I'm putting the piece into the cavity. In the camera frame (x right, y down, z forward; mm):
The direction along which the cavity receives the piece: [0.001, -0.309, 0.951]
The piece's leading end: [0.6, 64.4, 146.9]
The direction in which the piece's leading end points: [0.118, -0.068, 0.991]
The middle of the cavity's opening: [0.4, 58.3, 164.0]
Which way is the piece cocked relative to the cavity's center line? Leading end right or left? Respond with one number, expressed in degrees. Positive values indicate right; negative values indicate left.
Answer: 6.7

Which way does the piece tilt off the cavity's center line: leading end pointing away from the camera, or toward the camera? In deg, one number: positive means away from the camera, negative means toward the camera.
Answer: 14.1

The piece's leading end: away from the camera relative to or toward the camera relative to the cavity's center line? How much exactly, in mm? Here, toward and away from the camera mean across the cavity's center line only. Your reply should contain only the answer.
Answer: 0.6 mm away
